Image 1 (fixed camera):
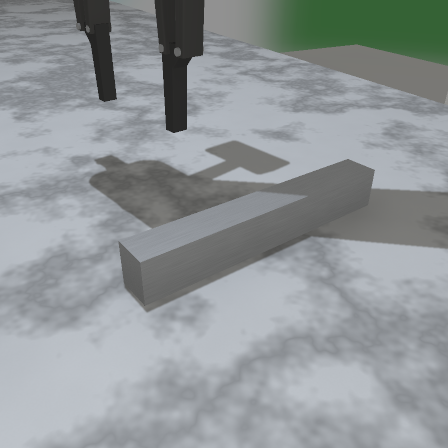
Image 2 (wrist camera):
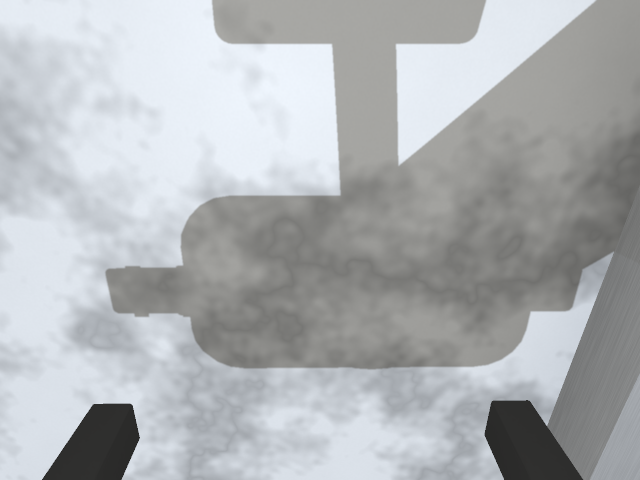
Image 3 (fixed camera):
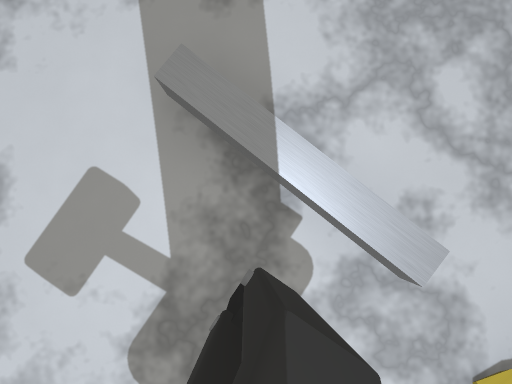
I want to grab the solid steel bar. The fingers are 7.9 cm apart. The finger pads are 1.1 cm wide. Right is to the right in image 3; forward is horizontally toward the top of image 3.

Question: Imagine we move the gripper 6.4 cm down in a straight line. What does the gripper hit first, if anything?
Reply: The table
